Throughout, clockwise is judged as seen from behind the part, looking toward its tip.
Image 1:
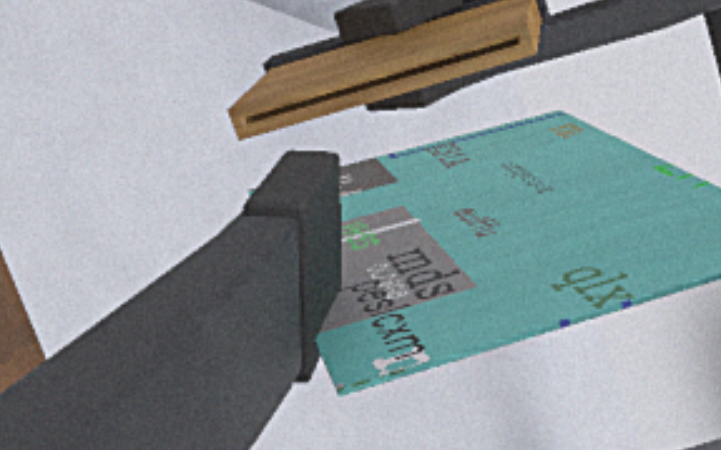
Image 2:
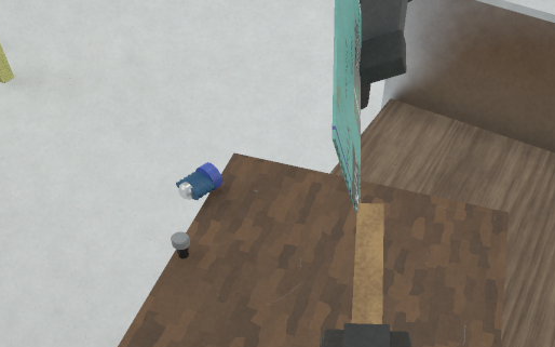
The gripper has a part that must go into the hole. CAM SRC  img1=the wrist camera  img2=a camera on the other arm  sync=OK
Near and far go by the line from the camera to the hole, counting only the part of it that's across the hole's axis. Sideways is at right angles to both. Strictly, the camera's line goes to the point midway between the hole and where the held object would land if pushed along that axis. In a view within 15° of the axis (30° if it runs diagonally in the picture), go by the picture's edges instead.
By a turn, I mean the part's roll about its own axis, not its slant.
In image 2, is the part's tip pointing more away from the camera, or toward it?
toward

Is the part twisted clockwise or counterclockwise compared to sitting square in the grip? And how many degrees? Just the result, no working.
13° counterclockwise

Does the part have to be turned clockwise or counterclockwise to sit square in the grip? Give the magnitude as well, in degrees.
13° clockwise
